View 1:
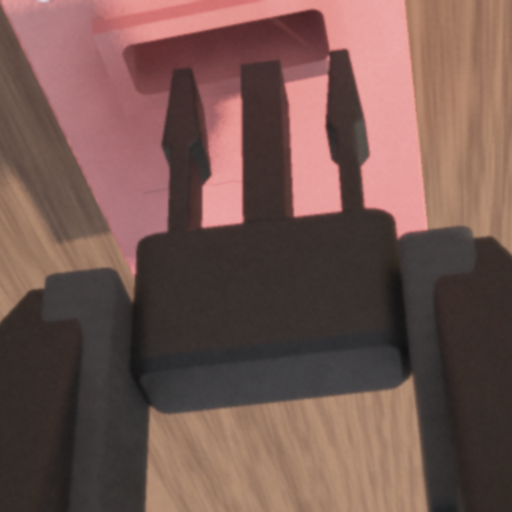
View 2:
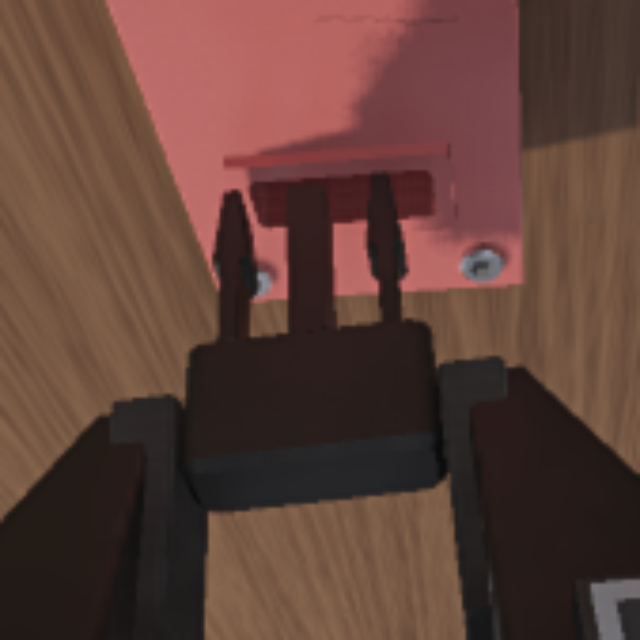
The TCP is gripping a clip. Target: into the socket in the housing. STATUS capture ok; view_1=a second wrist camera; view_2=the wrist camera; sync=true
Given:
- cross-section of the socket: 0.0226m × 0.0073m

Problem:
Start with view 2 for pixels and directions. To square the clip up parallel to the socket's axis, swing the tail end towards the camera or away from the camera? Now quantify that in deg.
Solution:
Away, 1°

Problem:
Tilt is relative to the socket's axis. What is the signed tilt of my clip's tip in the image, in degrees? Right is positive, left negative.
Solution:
-5°

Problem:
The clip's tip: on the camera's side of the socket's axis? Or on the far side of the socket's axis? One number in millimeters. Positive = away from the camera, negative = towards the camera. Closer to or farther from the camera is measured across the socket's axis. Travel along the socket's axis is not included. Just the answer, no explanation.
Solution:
-1.5

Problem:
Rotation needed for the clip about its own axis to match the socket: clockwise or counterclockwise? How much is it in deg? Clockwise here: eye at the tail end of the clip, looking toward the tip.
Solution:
Counterclockwise, 1°

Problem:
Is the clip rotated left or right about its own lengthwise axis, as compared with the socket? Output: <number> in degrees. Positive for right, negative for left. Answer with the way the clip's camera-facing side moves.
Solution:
+1

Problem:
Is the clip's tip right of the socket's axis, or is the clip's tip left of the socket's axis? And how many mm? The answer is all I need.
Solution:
Left, 3.9 mm

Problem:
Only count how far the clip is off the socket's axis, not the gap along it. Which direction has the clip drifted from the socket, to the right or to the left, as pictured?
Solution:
It has drifted to the left.

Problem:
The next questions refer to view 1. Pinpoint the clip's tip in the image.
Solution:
(265, 81)

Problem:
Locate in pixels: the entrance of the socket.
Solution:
(228, 53)

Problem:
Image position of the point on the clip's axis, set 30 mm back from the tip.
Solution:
(271, 295)

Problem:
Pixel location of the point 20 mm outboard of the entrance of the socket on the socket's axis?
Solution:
(246, 184)

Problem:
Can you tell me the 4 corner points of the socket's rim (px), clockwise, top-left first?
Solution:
(119, 46), (322, 6), (331, 58), (138, 97)

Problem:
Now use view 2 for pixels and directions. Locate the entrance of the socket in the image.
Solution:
(342, 200)

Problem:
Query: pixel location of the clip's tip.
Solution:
(309, 202)

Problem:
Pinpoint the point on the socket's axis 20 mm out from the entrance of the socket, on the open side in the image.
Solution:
(333, 323)

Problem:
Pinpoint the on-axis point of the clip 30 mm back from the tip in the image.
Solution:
(314, 401)

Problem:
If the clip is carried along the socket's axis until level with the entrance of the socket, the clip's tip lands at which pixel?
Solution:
(311, 186)

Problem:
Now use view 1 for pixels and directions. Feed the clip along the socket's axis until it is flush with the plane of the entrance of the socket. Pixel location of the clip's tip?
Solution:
(262, 64)
